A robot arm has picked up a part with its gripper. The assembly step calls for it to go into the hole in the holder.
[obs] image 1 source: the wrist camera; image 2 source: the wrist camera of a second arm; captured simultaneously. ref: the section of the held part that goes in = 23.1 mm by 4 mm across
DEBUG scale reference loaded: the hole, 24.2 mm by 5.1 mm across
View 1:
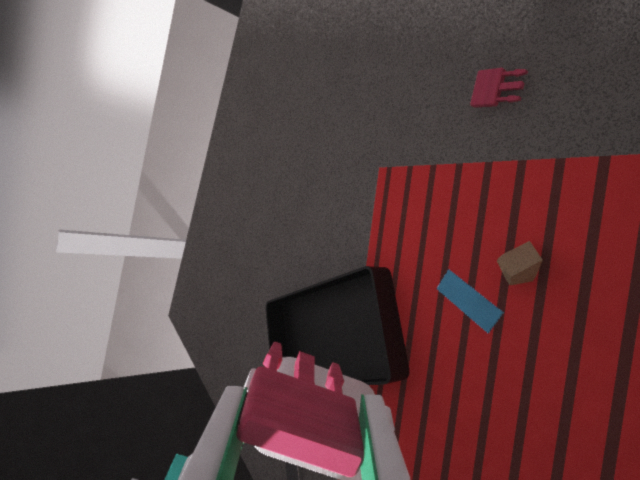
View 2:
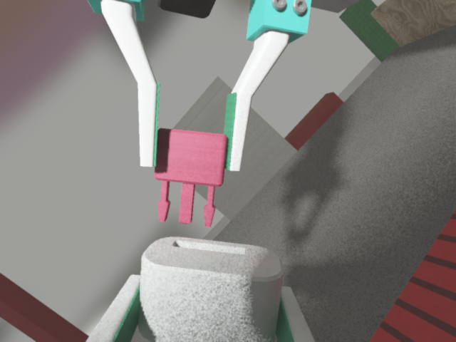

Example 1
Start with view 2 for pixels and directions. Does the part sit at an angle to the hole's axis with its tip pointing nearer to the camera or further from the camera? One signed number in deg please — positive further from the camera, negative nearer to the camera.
-1

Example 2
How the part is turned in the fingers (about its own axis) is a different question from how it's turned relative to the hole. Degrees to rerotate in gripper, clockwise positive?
-18°

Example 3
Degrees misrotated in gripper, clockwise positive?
+18°

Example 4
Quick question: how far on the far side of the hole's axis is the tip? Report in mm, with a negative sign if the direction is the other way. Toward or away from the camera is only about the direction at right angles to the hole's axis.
21.8

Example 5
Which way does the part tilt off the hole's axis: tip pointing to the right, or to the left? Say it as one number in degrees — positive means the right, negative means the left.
0
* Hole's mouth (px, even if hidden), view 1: [317, 426]
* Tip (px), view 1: [304, 358]
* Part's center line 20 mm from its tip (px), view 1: [303, 399]
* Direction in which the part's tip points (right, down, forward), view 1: [-0.02, -0.20, 0.98]
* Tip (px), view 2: [185, 222]
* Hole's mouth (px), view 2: [209, 247]
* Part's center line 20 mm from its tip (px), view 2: [189, 173]
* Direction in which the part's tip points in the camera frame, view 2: [-0.10, 0.99, 0.12]
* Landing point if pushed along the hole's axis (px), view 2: [185, 223]
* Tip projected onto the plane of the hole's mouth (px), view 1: [304, 358]

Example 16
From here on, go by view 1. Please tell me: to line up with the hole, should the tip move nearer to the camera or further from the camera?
Further

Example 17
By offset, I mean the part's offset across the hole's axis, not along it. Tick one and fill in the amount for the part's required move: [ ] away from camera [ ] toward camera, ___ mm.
Away from camera, 23.3 mm

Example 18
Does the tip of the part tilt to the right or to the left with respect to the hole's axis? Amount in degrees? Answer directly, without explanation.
1° left
